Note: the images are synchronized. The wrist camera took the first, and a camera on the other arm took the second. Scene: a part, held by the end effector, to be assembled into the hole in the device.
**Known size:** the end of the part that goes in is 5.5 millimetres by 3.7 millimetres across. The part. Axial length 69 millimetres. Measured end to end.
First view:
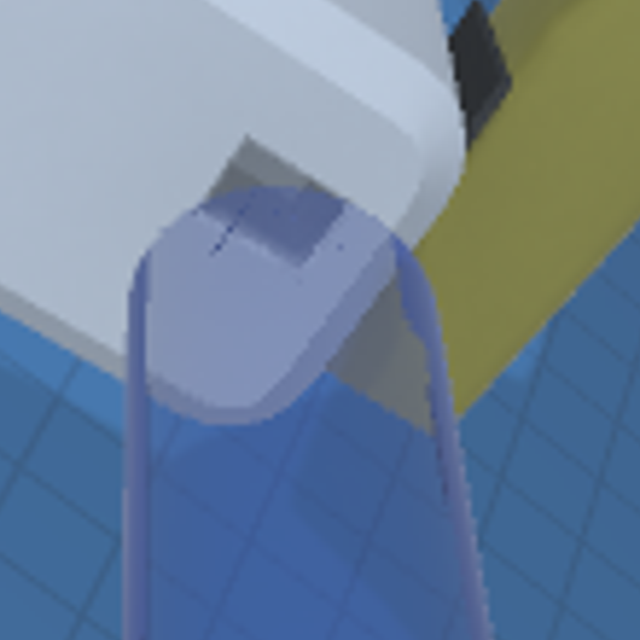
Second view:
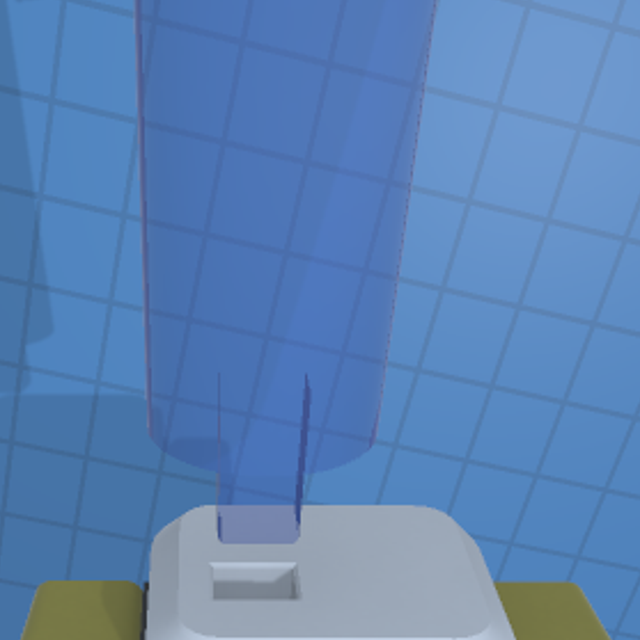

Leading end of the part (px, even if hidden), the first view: (277, 250)
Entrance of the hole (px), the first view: (274, 209)
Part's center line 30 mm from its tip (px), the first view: (304, 603)
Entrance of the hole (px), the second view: (254, 580)
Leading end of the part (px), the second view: (256, 530)
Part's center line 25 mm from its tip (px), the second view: (277, 128)
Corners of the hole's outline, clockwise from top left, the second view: (213, 564), (293, 564), (297, 597), (213, 597)
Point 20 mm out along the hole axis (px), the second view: (269, 304)
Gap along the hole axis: 4.3 mm
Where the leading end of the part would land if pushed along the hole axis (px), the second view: (253, 580)
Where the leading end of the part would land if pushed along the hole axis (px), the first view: (274, 209)

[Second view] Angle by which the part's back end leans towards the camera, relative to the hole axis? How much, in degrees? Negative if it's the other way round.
0

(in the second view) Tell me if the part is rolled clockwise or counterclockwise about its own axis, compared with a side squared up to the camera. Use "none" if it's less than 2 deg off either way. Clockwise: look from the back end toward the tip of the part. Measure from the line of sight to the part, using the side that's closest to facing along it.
Counterclockwise

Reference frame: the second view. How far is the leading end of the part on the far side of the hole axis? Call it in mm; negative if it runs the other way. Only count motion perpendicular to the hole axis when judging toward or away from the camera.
0.0
